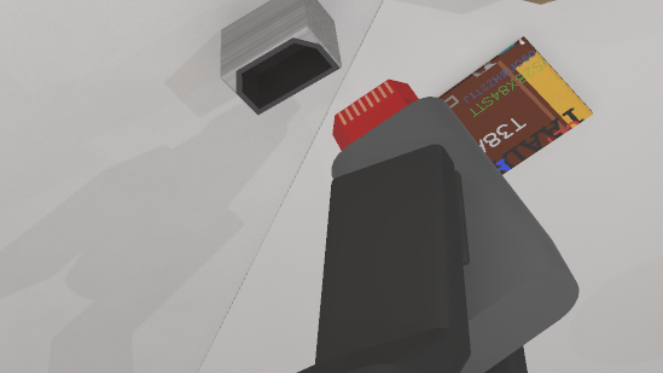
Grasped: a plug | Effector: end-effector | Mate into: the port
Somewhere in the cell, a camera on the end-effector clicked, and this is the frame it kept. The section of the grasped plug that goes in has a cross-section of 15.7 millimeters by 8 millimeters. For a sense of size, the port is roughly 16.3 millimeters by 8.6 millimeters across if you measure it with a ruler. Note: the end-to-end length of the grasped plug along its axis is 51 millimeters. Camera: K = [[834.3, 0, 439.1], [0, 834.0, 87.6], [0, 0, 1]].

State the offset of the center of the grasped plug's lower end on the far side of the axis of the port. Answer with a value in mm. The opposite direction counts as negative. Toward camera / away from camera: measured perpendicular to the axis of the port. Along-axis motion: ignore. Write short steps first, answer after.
Leading end at [371, 110], port at [281, 73]
Gap along the axis ≈ 12.6 mm
Pushed straight in, it lands at [363, 67]
Its miss has a component of 5.0 px away from the camera
Scale that way ≈ 4.34 px/mm
Offset = 5.0 / 4.34 = 1.2 mm
Answer: 1.2
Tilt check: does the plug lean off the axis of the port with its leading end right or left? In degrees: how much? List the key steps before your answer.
Leading end at [371, 110]
50 mm back along its center line: [503, 319]
If it were straight, that would be at [421, 359]
The difference has a component of 86.2 px right
At about 7.75 px/mm, that's 86.2 / 7.75 = 11.1 mm
Its tail end leans asin(11.1 / 50) = 13° that way, so its leading end points left
Answer: 13° left
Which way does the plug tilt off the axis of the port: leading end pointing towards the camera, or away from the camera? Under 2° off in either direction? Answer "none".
away
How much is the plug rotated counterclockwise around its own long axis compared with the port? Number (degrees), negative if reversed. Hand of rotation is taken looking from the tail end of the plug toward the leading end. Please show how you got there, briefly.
Across its leading end, its midline runs from [334, 136] to [409, 85]
Matched to the port, that would run from [335, 138] to [407, 83]
So it's rolled about 5° clockwise
Answer: -5
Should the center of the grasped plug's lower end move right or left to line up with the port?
left
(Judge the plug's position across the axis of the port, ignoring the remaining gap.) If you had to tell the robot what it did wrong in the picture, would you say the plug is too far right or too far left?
I'd say it's too far right.
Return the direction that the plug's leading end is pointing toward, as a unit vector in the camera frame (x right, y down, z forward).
[-0.40, -0.51, 0.76]
